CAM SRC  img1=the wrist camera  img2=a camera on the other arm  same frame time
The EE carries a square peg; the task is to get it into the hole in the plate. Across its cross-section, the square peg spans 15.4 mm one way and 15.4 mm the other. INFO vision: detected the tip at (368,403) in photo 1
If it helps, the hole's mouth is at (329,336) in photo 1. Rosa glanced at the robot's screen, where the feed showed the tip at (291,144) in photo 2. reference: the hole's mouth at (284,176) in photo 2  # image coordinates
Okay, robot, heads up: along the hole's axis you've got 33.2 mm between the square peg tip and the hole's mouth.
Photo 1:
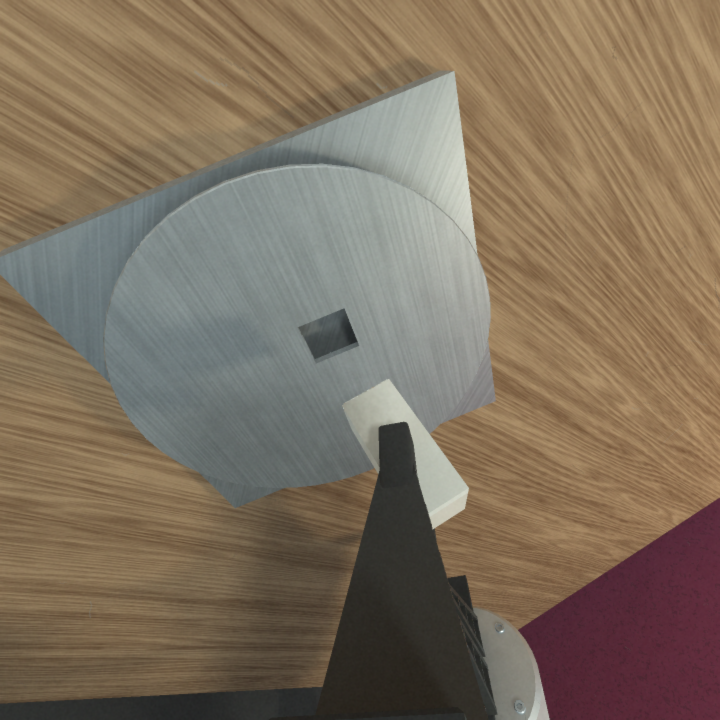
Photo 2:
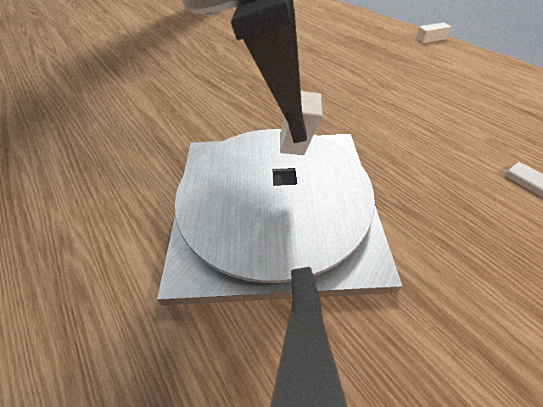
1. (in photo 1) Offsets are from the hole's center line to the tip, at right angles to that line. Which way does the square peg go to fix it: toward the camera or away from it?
Toward the camera, 5 mm.

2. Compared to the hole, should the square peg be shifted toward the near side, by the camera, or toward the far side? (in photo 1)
Toward the near side, 5 mm.

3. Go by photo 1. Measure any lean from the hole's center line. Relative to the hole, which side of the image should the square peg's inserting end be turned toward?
Right

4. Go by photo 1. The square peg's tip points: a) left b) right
a

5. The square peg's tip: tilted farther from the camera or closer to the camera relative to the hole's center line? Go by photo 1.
closer

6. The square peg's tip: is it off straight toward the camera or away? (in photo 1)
Toward, by 15°.
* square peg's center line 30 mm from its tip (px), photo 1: (424,489)
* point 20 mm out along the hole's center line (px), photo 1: (341,370)
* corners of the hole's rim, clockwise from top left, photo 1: (297,327), (344,308), (359,345), (315,363)
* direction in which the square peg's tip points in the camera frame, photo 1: [-0.47, -0.68, 0.57]
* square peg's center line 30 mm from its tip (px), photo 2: (303,112)
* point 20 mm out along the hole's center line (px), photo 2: (284,155)
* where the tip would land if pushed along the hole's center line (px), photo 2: (291,181)
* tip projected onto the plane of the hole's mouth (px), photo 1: (344,342)
